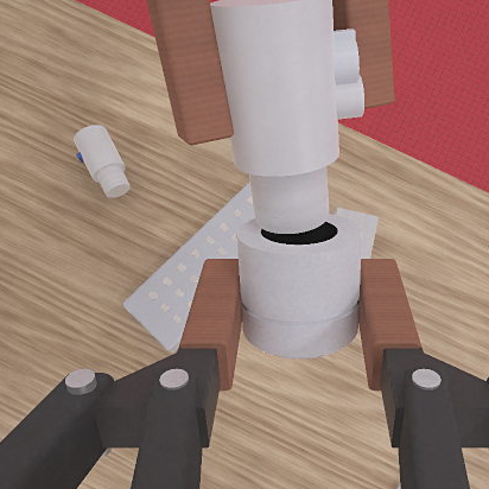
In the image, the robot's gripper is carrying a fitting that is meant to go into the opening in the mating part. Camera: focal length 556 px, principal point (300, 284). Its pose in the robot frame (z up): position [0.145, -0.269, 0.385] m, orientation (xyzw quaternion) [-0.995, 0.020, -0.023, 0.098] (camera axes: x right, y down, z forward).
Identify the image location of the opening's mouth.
(299, 230)
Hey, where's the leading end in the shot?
(292, 217)
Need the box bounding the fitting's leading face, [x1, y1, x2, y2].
[257, 203, 327, 233]
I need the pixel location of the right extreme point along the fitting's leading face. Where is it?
(327, 214)
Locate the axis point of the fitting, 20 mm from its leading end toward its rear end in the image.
(283, 124)
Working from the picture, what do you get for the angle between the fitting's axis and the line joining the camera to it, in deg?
65
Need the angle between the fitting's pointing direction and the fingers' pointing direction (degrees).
7
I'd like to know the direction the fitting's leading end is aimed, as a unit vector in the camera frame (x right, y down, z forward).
[0.08, 0.84, 0.53]
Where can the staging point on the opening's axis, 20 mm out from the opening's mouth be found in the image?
(298, 133)
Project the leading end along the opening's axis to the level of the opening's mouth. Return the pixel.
(292, 225)
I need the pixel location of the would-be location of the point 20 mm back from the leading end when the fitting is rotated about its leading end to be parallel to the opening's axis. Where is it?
(290, 121)
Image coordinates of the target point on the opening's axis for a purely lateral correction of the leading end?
(299, 223)
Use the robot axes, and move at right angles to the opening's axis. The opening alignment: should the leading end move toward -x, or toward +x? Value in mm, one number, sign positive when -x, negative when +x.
-1.2
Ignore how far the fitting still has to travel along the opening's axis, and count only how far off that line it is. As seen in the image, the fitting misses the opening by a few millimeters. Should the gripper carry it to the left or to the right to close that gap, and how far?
To the right, 1.4 mm
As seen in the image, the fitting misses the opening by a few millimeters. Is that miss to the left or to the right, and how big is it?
To the left, 1.4 mm
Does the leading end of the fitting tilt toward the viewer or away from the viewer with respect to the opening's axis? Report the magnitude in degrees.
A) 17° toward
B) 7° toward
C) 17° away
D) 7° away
D
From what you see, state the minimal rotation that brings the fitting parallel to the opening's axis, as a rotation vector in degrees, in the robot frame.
[-6, 3, -4]
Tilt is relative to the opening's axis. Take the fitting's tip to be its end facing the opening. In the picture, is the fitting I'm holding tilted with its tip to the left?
No
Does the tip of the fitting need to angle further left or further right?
Further left
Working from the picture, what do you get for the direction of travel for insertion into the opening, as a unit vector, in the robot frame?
[0.00, -0.80, -0.60]
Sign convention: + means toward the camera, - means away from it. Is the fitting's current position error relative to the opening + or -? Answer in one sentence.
The error is -.
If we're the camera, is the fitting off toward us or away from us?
away from us
